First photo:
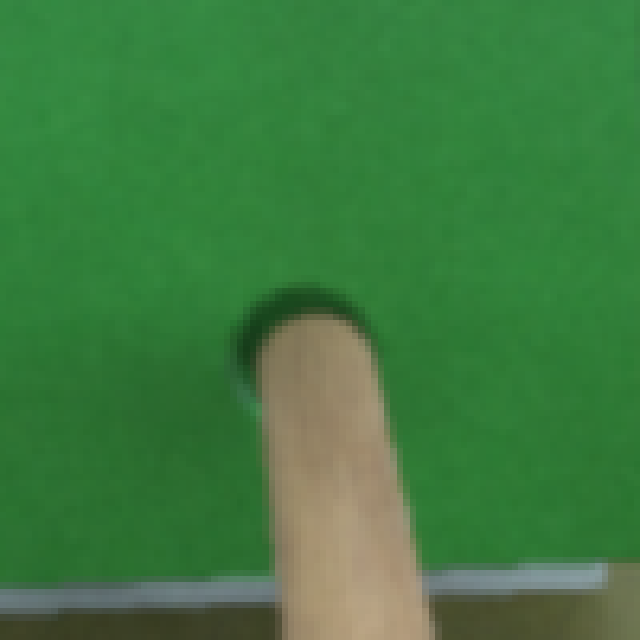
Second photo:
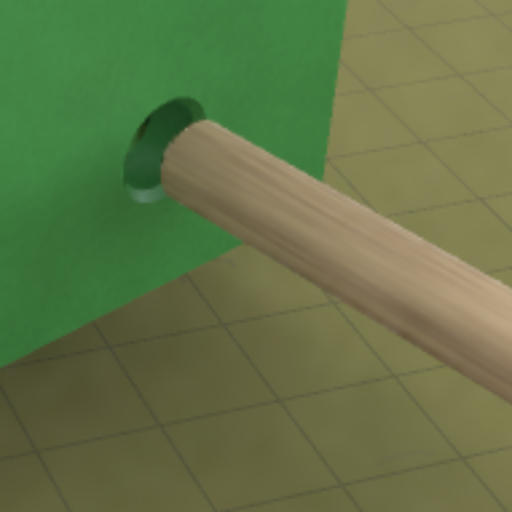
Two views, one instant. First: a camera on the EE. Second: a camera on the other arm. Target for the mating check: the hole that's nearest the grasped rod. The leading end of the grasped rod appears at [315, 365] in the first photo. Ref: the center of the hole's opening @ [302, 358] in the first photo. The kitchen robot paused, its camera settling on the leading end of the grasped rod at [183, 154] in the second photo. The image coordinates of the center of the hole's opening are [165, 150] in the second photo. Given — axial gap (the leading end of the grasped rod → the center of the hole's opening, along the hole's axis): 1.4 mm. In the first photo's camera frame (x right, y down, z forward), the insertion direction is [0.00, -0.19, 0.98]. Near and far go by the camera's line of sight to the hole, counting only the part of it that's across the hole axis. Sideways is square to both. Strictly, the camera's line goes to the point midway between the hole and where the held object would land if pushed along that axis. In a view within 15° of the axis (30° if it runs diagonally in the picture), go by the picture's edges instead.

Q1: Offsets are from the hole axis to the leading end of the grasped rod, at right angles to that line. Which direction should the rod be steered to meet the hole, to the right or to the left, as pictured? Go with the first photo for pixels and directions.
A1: It should be steered to the left.
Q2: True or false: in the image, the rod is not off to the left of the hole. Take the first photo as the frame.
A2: True
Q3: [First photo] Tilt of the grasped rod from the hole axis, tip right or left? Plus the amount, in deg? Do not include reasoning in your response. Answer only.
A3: right, 0.5°
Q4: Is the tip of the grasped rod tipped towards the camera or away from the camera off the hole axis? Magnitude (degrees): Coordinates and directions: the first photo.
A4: away, 1.2°
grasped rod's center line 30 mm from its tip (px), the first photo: [344, 557]
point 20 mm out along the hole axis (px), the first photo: [323, 482]
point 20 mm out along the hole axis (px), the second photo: [355, 264]
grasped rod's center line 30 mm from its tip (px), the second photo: [484, 330]
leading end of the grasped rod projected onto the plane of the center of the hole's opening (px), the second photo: [171, 147]
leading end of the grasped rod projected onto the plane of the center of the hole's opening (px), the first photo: [313, 358]
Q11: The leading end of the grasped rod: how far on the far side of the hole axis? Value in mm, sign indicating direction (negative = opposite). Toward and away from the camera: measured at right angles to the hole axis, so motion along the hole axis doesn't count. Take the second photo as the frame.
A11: 1
